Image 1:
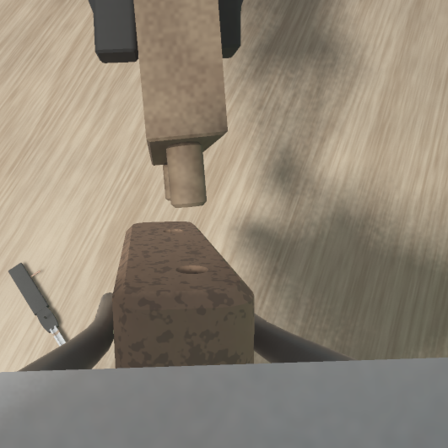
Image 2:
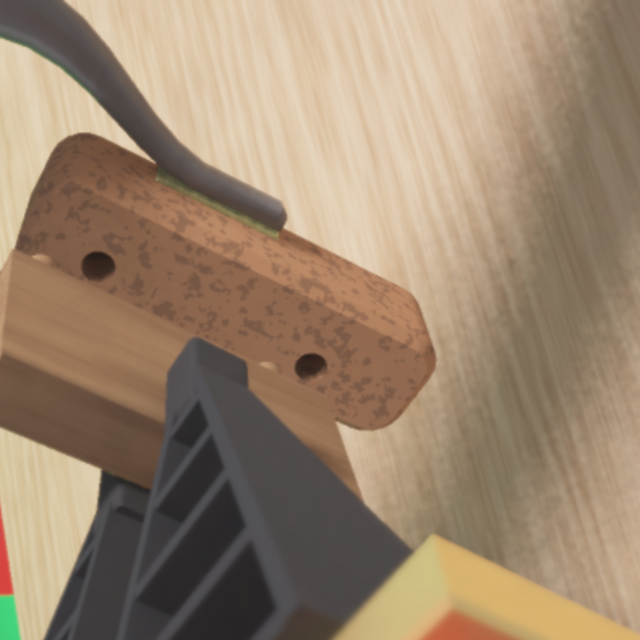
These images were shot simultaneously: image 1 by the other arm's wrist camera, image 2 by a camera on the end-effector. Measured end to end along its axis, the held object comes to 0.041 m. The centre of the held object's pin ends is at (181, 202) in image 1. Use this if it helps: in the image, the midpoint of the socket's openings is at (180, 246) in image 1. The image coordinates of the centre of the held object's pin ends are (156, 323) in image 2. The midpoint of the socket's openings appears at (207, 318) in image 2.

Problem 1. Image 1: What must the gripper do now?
Swing the held object's tail end 3.8° to the right and 3.6° toward the viewer, pivoting on its leading end. Turn it 2.0° anticlockwise, as seen from its tail end. Move the held object 10.2 mm away from the viewer. Then push it straight in.

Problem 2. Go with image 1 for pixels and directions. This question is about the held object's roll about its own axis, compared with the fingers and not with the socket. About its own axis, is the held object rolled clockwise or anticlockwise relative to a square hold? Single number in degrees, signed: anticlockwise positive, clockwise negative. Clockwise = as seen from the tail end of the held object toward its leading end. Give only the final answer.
-0.1

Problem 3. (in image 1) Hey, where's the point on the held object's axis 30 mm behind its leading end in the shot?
(168, 54)

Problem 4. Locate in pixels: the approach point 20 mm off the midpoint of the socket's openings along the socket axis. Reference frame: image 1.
(179, 160)

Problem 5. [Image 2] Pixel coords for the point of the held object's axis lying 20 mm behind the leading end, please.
(164, 384)

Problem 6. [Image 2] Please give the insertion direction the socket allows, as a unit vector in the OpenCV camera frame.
[0.02, -0.56, 0.83]

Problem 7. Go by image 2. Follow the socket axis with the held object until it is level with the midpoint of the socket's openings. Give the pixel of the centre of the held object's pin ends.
(158, 291)

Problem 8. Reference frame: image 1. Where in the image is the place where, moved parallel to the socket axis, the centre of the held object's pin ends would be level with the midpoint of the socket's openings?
(182, 255)

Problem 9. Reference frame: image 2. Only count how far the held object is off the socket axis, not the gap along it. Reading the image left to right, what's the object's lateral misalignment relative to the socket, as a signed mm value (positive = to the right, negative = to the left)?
-8.8 mm
